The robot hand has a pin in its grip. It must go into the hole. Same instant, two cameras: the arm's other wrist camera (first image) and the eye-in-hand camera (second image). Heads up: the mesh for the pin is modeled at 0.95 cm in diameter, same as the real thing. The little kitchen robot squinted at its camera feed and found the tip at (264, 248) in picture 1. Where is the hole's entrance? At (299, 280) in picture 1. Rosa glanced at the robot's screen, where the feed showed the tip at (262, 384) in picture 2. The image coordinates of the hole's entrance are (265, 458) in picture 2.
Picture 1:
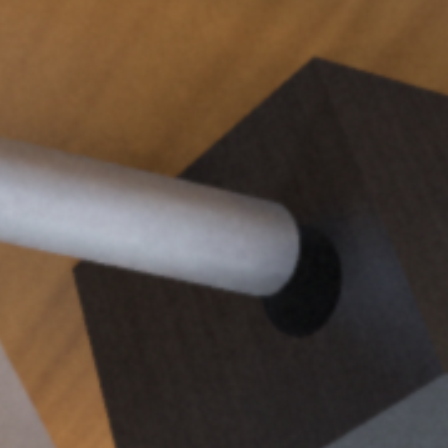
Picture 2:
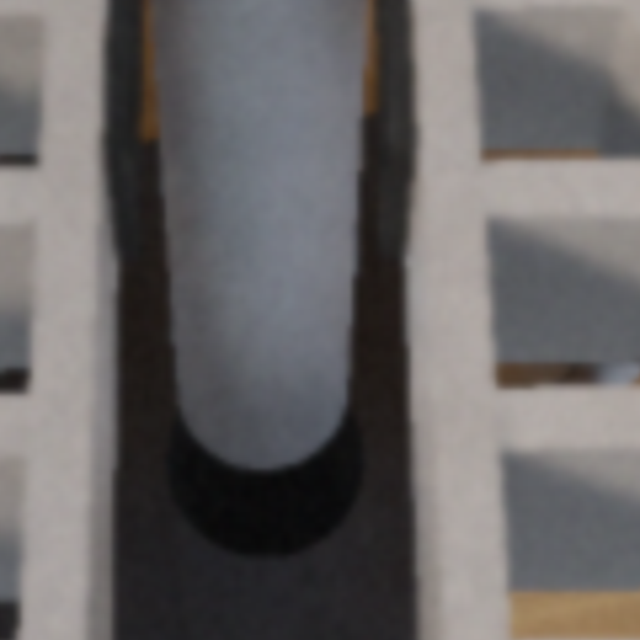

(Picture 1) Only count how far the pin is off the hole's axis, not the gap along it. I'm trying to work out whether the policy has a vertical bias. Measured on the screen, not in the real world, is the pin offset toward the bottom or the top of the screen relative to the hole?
Top
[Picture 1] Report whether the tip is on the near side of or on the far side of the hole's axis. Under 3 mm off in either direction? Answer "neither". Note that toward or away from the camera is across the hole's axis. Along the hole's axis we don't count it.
neither
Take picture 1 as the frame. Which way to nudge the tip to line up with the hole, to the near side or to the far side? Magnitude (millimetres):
1.6 mm to the near side
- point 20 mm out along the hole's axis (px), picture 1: (139, 245)
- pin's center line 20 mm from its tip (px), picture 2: (261, 241)
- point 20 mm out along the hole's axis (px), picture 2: (264, 323)
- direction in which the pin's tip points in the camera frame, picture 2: [0.00, 0.59, 0.81]
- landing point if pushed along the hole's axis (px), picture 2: (262, 408)
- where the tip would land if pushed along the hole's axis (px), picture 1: (292, 254)
